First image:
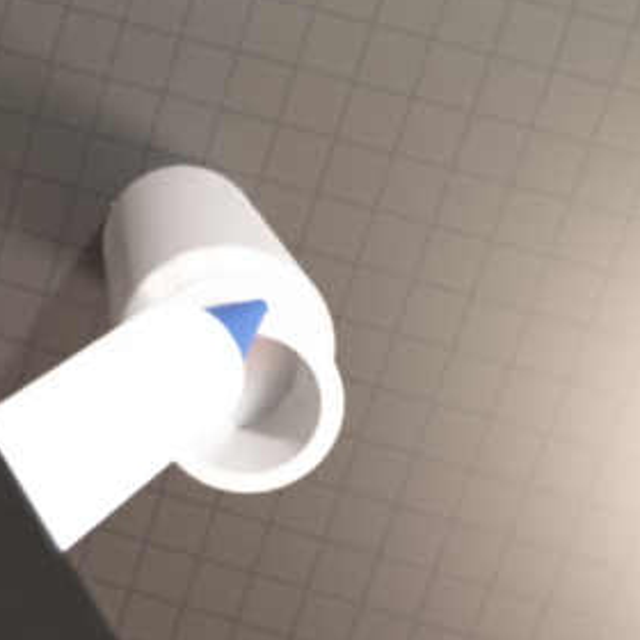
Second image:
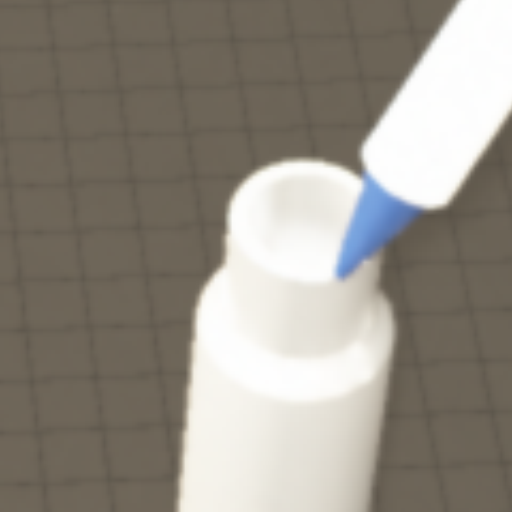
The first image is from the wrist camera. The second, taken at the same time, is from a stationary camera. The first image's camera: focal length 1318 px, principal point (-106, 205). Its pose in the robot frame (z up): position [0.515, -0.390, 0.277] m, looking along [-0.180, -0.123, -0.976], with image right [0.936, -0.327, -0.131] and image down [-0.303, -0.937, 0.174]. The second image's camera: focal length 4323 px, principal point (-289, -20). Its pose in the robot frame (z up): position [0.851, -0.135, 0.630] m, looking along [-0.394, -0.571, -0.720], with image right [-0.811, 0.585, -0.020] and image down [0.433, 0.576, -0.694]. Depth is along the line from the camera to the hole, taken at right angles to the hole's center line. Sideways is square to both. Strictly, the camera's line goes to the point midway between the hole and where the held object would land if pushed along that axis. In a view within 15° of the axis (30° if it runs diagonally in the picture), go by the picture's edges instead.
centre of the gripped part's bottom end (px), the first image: (260, 305)
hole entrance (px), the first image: (246, 404)
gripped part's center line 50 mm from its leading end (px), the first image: (40, 468)
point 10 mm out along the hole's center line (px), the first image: (256, 430)
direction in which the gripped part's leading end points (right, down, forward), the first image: [0.64, -0.27, 0.72]
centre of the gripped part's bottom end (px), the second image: (337, 275)
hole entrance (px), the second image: (308, 218)
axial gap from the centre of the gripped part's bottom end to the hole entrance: 2.0 mm
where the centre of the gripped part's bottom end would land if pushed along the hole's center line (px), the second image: (336, 284)
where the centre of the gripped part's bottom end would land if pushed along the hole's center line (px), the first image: (258, 301)
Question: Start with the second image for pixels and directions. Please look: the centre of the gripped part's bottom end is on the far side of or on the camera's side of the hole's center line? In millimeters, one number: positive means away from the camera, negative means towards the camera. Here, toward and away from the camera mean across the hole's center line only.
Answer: -12.7
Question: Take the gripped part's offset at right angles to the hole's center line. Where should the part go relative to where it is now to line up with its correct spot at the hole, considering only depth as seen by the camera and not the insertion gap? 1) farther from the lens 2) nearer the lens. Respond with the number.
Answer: 1
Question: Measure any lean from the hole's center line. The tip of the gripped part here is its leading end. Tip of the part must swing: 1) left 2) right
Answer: 2
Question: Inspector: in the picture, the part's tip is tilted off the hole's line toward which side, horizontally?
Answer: Left
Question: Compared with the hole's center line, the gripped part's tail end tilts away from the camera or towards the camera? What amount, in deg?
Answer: away, 24°
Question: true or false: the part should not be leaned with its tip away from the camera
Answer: false
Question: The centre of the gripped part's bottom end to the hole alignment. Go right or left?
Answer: left
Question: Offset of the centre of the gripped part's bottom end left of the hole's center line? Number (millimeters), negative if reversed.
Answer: -5.6
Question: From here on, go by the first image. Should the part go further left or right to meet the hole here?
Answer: left
